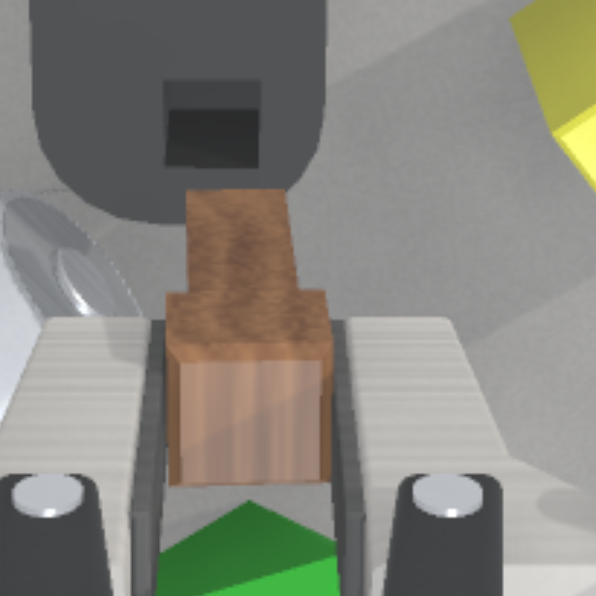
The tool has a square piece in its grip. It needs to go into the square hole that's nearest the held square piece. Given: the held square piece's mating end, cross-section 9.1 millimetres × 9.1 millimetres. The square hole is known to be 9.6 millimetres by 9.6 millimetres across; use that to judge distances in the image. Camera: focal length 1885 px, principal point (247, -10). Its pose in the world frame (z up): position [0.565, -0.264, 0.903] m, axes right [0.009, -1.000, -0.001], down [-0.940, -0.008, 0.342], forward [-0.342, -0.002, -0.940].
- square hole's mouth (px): (211, 124)
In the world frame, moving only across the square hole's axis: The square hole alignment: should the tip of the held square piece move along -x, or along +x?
+x
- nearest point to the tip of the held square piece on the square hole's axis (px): (208, 192)
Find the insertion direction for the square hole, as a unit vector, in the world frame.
[0.00, 0.00, -1.00]
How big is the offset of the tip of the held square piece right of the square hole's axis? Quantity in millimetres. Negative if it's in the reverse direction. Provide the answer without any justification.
2.6
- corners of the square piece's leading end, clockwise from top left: (185, 189), (284, 187), (284, 275), (186, 277)
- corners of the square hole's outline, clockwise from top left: (163, 79), (260, 80), (259, 168), (163, 167)
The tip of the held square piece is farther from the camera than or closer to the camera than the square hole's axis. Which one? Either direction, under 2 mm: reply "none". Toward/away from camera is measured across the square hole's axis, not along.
farther
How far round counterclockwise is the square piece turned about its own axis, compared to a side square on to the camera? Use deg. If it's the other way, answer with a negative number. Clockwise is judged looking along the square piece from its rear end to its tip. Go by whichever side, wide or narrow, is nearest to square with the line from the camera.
-4
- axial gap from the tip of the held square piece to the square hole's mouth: 15.4 mm
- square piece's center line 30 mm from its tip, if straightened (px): (232, 411)
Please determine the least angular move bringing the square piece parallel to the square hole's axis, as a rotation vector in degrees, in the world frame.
[-2, 0, 0]
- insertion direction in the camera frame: [0.00, -0.34, 0.94]
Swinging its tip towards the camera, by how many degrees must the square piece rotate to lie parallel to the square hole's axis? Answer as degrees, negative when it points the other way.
0
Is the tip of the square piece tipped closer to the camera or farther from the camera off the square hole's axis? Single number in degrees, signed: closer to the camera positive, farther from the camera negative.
0
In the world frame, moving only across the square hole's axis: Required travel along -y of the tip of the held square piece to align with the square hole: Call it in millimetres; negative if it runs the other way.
-2.5
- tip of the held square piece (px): (235, 232)
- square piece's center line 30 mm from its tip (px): (249, 411)
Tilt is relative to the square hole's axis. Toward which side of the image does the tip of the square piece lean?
Left
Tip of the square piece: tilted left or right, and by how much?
Left by 2°
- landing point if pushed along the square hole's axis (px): (236, 161)
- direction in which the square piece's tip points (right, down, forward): [-0.04, -0.34, 0.94]
